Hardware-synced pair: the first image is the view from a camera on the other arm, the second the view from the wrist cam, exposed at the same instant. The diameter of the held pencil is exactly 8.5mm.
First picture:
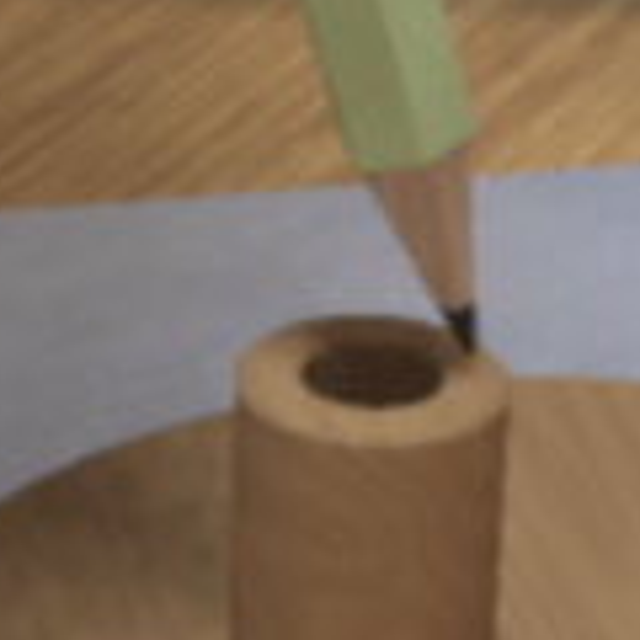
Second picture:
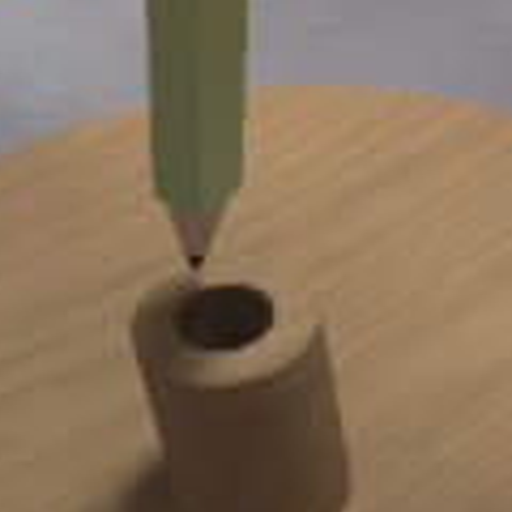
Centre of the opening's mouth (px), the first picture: [371, 373]
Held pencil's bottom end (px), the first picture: [470, 350]
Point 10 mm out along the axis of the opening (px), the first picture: [377, 228]
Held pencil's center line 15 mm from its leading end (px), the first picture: [410, 143]
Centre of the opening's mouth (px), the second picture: [224, 316]
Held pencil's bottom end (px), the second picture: [195, 266]
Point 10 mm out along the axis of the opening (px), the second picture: [207, 239]
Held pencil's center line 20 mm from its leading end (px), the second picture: [195, 144]
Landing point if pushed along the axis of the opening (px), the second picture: [198, 278]
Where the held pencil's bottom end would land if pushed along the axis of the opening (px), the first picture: [469, 374]

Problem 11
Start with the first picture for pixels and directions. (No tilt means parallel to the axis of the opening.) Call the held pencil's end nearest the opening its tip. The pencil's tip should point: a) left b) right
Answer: a

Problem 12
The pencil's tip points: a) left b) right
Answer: b

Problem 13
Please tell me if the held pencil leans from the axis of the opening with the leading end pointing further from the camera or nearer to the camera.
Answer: Further

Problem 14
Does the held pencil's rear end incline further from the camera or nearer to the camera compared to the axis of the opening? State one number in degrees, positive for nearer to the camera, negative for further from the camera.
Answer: 4.0

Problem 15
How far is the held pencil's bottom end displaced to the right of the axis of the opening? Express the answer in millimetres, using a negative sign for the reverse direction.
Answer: 6

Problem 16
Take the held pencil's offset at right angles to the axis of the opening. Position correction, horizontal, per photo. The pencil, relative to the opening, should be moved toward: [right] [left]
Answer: Left

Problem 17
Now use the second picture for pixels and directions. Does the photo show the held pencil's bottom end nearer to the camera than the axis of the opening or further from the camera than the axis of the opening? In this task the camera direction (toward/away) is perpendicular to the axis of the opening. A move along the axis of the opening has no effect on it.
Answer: Further
